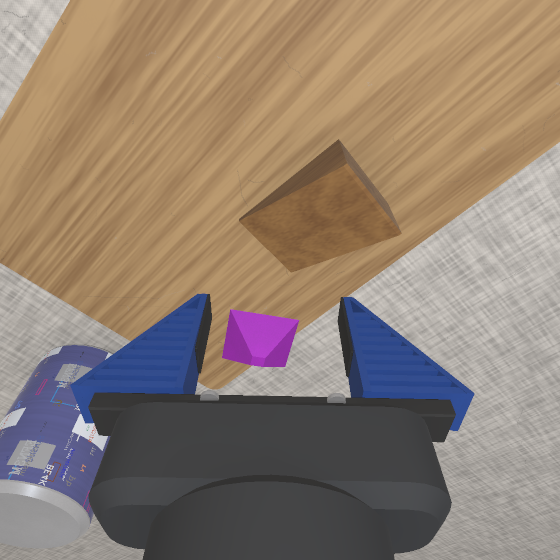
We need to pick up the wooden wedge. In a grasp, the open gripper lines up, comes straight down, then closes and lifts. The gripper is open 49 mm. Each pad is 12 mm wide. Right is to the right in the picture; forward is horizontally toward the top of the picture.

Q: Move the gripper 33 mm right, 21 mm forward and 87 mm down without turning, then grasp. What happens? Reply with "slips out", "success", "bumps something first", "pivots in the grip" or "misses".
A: slips out
